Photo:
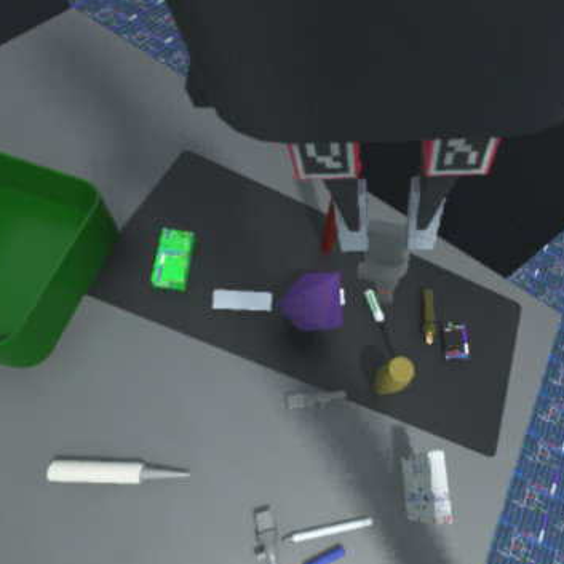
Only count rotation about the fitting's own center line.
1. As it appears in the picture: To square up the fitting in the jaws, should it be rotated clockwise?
No
